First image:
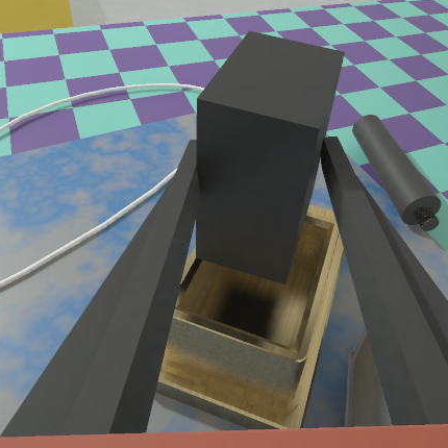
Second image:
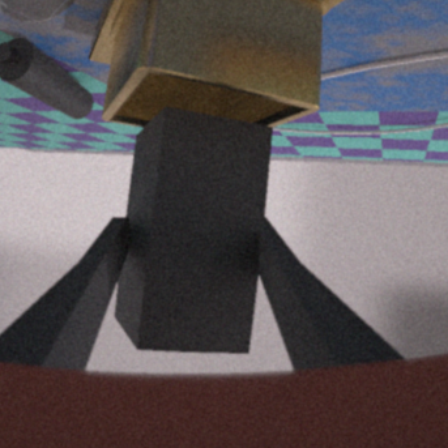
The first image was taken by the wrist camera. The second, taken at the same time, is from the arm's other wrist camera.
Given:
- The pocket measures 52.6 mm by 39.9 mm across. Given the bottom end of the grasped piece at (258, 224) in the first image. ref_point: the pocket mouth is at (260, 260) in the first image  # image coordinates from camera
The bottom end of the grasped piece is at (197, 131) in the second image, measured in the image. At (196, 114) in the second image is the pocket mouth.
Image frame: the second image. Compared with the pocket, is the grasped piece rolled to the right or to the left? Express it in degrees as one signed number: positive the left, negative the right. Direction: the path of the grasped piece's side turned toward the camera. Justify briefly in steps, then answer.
Across its leading end, its midline runs from (148, 122) to (243, 139)
Matched to the pocket, that would run from (149, 122) to (242, 139)
So it's rolled about 2° to the left
Answer: 2

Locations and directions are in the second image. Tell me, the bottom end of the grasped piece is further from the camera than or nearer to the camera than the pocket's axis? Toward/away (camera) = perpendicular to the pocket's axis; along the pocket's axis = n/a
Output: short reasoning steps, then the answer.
The second image: leading end at (197, 131), pocket at (196, 114)
The first image: leading end at (258, 224), pocket at (260, 260)
Let g be the gap along the axis, d the offset away from the second image's camera, and s the offset to the right in the second image
s ≈ 0.9 mm
In the second image it looks 5.4 mm out along the axis: 0.97 g + 0.25 d = 5.4
In the first image it looks 13.4 mm out along the axis: 0.61 g + 0.79 d - 0.09 s = 13.4
Solving: g = 1.5 mm, d = 15.9 mm
Answer: further

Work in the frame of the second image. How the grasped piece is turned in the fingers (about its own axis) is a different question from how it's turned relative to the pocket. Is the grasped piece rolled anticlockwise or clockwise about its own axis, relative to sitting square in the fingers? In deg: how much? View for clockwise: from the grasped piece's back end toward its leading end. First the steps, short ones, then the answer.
Across its leading end, its midline runs from (148, 122) to (243, 139)
Square in the fingers, that would run from (147, 125) to (246, 136)
So it's rolled about 17° clockwise
Answer: 17° clockwise
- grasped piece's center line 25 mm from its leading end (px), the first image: (265, 177)
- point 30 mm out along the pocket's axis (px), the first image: (269, 202)
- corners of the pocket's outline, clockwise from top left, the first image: (235, 197), (328, 225), (294, 345), (176, 303)
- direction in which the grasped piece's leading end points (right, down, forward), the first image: [-0.11, 0.77, 0.63]
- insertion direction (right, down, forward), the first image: [-0.11, 0.77, 0.63]
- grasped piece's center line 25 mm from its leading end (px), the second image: (188, 206)
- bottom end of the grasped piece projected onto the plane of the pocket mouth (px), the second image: (197, 127)
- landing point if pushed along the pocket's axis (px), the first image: (258, 226)
